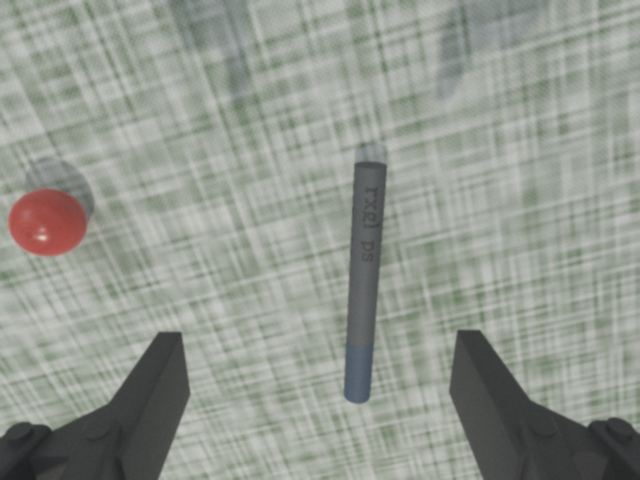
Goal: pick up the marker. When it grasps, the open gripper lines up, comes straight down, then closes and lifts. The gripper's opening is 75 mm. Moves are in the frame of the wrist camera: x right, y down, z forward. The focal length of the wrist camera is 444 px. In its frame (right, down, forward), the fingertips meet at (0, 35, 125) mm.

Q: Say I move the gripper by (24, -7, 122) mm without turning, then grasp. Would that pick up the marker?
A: Yes.

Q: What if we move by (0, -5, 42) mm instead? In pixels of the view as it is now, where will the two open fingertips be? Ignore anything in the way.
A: (220, 320) and (419, 319)

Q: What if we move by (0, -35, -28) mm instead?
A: (146, 241) and (488, 239)

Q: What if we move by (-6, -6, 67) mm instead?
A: (219, 307) and (393, 306)
